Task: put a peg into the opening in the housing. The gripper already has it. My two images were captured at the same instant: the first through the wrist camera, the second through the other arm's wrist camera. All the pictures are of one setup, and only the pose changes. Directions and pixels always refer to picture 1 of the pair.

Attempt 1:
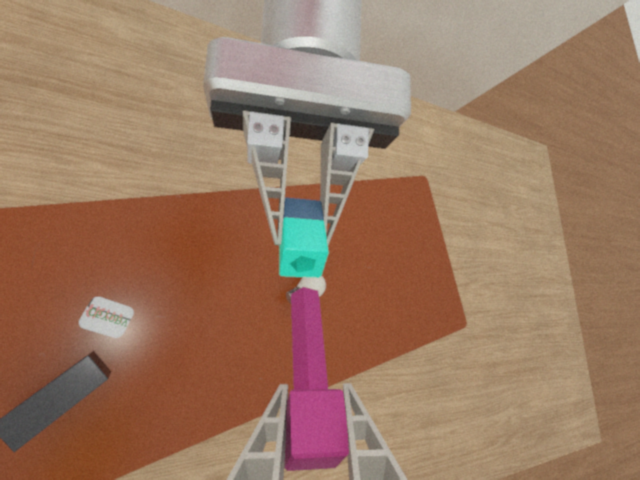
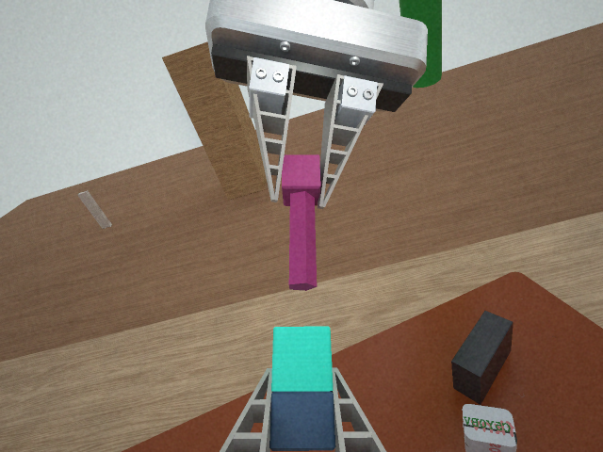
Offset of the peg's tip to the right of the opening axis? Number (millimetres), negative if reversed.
0.0

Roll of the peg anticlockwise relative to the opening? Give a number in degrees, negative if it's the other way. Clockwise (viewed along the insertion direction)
0

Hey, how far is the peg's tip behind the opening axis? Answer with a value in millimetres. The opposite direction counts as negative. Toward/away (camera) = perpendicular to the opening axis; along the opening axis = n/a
0.1
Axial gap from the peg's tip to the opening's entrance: 17.8 mm

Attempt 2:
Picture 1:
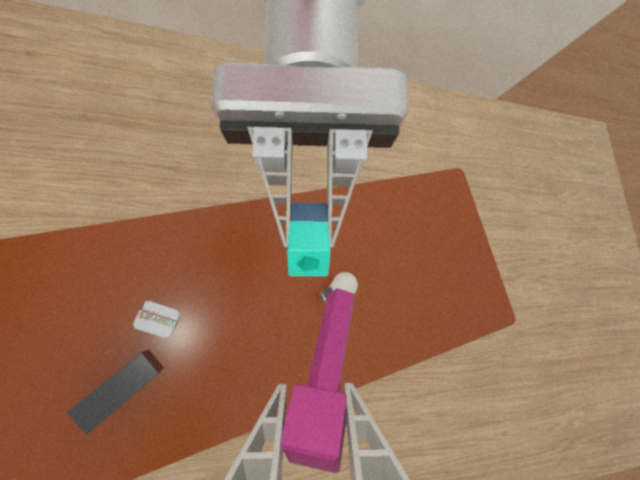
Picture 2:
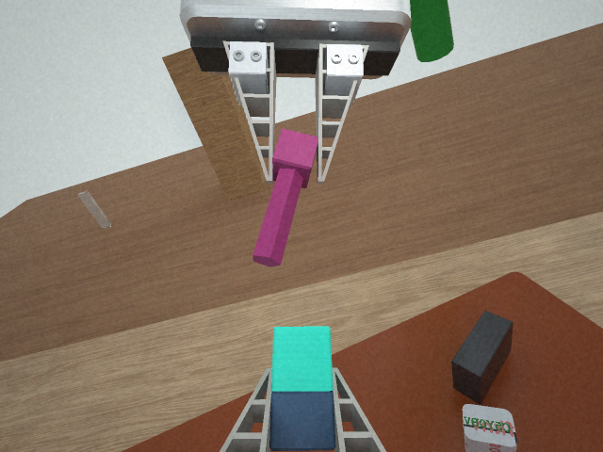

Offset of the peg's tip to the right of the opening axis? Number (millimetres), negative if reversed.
15.6

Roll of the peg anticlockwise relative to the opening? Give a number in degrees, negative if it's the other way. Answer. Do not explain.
6

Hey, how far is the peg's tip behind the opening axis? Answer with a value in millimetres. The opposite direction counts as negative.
-7.7
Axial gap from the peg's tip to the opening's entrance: 26.4 mm

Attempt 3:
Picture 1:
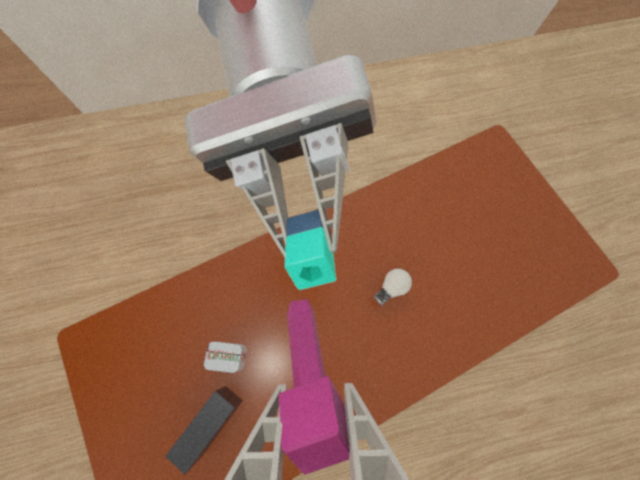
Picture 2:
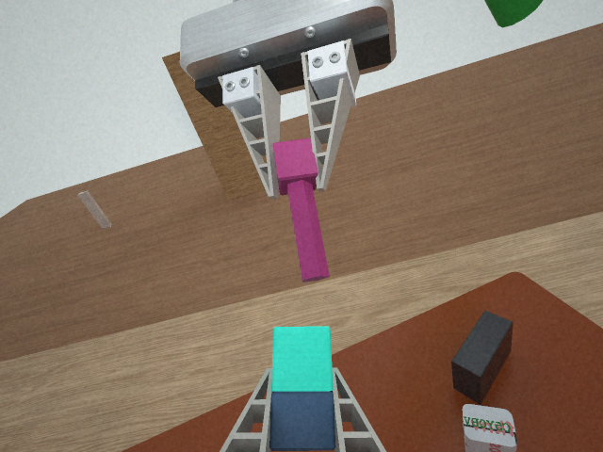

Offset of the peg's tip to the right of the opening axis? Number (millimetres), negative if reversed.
-5.8

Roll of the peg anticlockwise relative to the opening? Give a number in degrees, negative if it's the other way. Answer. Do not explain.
0

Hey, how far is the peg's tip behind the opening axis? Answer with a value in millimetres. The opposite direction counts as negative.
0.7
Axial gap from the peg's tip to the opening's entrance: 20.9 mm
